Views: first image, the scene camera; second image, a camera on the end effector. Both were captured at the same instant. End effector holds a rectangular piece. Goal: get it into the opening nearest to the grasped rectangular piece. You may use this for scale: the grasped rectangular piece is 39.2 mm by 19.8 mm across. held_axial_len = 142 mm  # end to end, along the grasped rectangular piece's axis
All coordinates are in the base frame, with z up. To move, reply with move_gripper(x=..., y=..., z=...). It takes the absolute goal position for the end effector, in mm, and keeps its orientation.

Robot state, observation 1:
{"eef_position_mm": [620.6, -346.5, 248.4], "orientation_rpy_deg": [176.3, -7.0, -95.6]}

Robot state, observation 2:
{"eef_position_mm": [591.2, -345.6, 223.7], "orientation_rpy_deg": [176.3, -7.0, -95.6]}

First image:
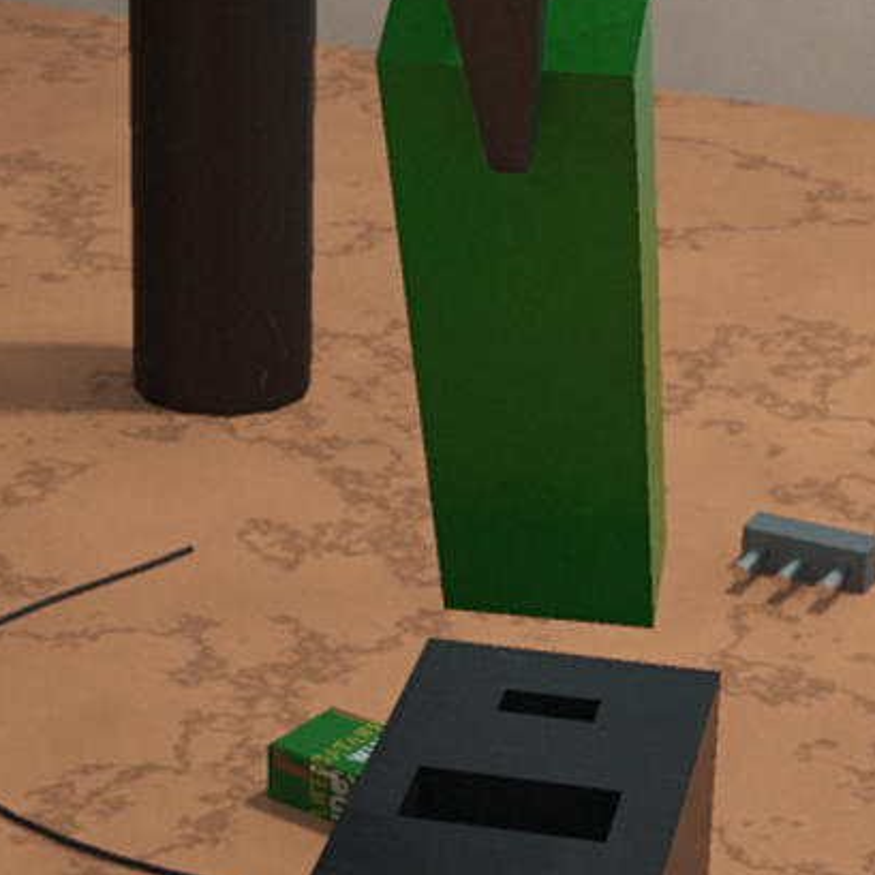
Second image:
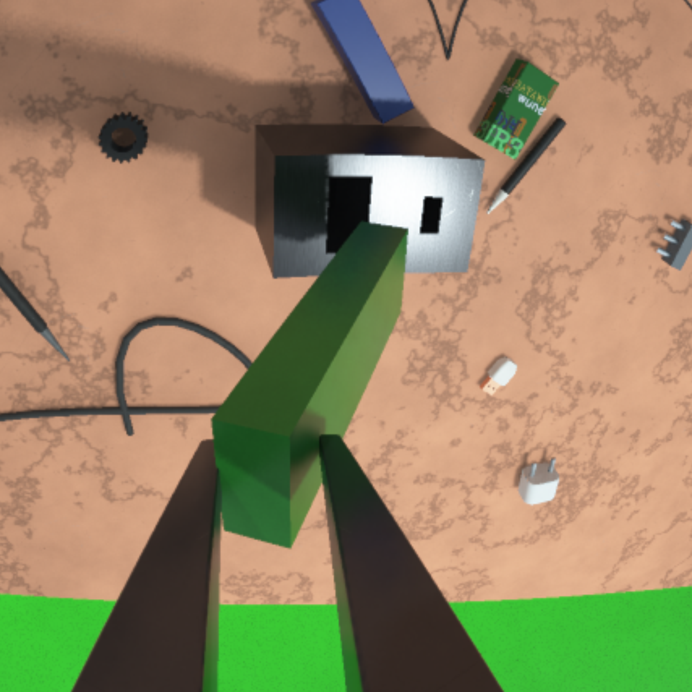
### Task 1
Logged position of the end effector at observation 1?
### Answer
[620.6, -346.5, 248.4]
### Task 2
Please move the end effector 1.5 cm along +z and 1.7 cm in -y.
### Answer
move_gripper(x=591.2, y=-362.6, z=238.7)
